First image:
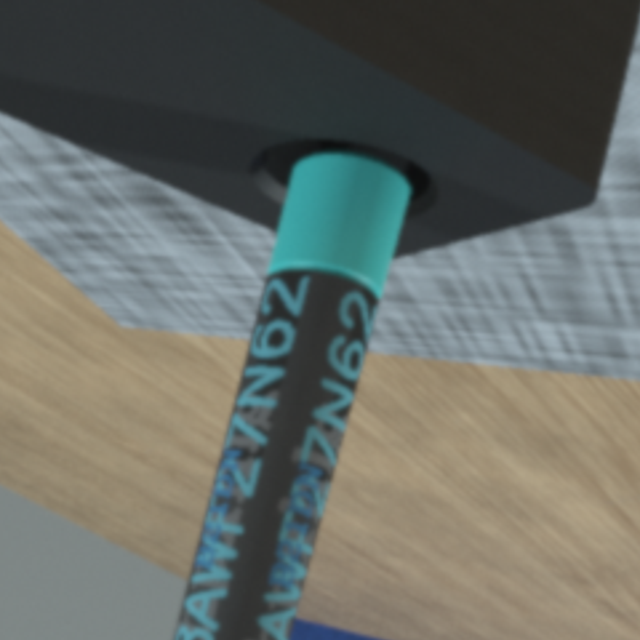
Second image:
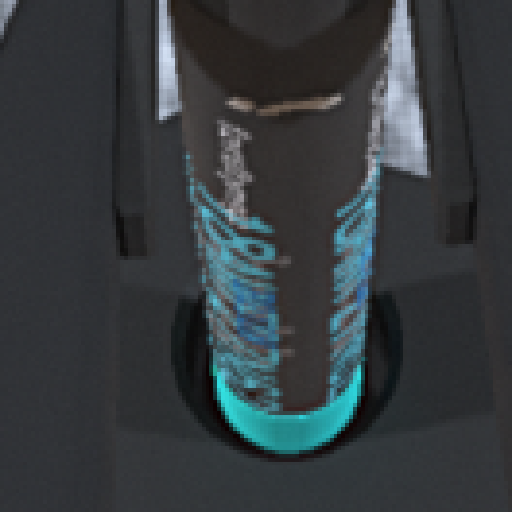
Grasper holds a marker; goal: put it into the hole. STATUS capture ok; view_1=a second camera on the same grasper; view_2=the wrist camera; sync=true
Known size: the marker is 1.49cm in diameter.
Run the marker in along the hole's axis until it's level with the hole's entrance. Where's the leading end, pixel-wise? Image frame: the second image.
x=288, y=382
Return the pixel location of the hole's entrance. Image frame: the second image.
x=286, y=342
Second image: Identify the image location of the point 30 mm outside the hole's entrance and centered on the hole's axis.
x=271, y=251
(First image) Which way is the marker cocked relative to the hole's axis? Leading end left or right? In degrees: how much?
right, 2 degrees
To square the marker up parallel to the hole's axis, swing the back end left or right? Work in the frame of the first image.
right
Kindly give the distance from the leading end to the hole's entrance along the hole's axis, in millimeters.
0.4 mm
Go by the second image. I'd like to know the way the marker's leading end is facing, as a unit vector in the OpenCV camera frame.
[0.04, 0.52, 0.86]
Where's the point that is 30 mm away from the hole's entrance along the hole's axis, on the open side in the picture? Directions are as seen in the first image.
x=292, y=411
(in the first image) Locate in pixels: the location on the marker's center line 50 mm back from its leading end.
x=252, y=557
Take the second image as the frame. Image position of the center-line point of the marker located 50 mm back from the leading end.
x=285, y=219
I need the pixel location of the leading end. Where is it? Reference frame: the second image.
x=288, y=381
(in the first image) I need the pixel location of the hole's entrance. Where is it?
x=342, y=184
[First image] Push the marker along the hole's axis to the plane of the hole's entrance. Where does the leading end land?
x=353, y=171
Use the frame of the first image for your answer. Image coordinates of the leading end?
x=352, y=175
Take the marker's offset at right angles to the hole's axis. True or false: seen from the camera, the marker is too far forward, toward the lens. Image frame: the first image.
True
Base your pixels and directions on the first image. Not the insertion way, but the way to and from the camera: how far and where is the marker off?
4.2 mm too close to the camera
